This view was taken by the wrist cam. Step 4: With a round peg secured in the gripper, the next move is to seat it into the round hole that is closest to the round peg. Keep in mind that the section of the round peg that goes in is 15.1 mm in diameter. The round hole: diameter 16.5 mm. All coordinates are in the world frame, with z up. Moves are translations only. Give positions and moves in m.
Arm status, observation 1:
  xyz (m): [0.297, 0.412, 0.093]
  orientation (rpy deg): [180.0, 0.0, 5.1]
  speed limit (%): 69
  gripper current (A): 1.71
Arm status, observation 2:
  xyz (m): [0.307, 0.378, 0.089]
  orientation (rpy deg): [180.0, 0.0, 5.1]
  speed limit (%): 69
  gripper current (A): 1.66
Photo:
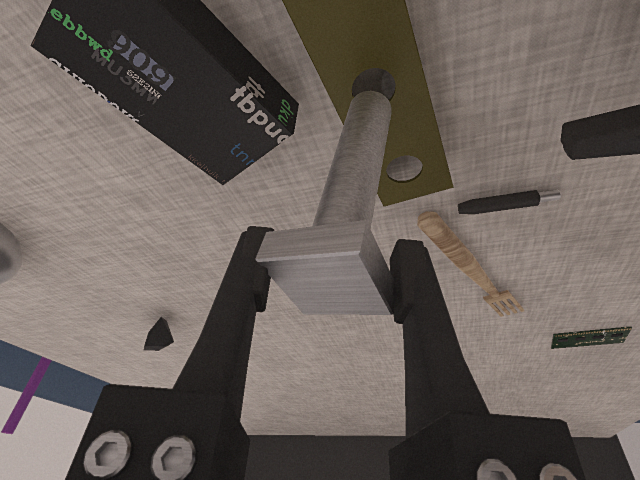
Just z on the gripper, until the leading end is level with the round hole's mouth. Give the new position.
[0.307, 0.378, 0.076]
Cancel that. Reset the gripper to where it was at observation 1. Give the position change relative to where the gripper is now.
[-0.010, 0.034, 0.004]
